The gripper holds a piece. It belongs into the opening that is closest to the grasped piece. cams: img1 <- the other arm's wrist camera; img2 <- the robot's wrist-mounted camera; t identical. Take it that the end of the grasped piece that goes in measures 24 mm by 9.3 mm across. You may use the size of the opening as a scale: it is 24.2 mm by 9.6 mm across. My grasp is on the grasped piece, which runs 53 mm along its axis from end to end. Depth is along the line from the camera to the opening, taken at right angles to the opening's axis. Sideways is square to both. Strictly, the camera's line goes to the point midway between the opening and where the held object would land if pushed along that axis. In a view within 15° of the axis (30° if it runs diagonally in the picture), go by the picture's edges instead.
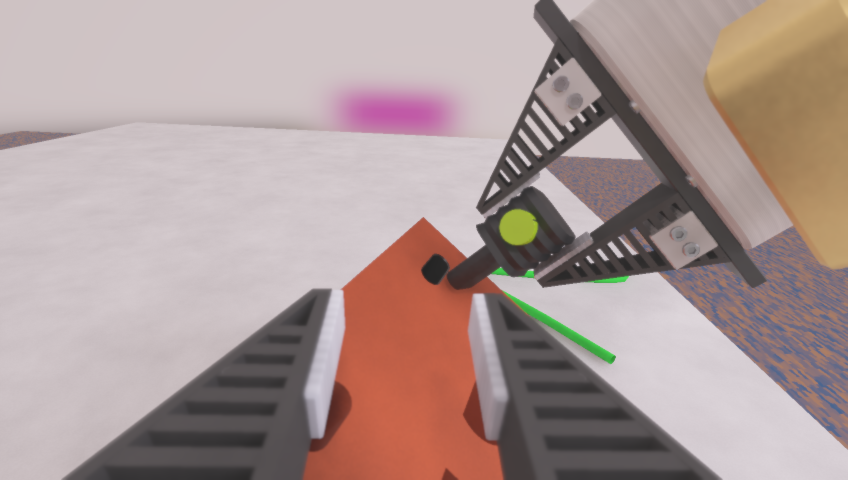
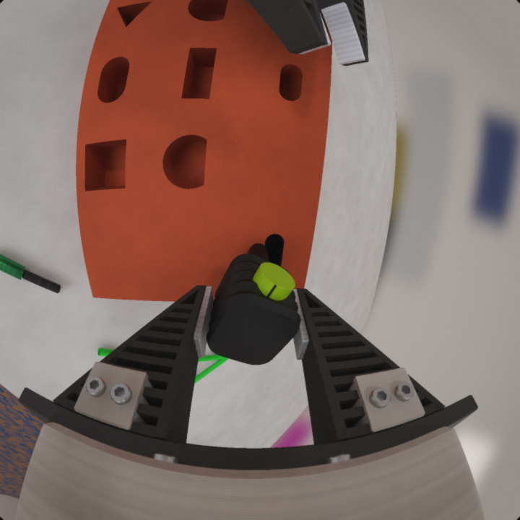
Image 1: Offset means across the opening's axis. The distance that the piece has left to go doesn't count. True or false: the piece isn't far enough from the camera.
False
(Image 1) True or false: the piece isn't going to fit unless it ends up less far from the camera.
True
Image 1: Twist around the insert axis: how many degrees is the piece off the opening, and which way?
22°, clockwise
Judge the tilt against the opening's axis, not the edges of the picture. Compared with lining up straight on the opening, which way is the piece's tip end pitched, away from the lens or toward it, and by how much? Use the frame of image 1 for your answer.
Toward the lens, 9°
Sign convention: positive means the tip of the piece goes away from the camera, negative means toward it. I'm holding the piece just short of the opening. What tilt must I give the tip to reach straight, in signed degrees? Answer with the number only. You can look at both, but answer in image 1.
9
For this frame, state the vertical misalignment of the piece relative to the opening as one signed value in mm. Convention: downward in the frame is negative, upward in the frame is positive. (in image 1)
-11.5 mm
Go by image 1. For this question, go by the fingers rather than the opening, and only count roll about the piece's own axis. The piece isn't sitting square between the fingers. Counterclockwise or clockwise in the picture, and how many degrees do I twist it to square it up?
Counterclockwise, 25°
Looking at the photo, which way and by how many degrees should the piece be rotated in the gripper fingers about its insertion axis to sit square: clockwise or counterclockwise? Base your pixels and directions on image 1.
counterclockwise, 25°
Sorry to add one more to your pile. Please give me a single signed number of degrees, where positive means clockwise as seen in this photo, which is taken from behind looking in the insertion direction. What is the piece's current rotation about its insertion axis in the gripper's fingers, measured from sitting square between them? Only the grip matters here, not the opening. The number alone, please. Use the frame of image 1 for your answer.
25
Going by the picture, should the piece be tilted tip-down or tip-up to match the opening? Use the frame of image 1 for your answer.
tip-down
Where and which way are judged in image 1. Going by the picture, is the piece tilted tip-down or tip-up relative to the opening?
tip-up
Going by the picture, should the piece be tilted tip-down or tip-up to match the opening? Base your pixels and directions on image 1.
tip-down
